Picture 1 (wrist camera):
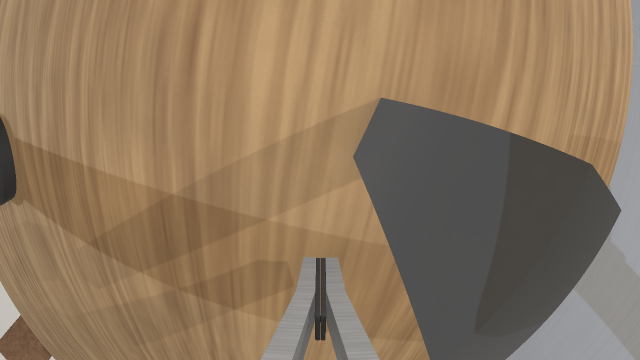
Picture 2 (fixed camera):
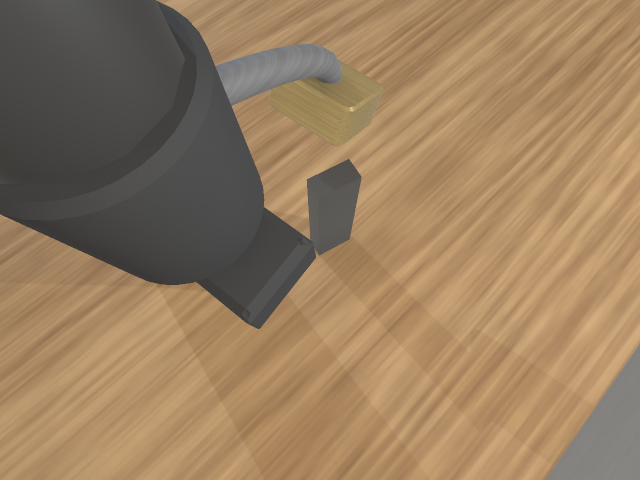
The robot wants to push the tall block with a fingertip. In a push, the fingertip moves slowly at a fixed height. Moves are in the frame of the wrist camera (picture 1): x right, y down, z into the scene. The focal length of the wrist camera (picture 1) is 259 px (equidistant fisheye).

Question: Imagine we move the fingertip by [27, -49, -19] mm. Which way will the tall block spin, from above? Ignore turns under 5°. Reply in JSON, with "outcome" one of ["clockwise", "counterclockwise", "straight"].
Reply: {"outcome": "counterclockwise"}

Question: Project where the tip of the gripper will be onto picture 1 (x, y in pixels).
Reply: [390, 165]

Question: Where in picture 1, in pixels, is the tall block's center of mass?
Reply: [420, 168]
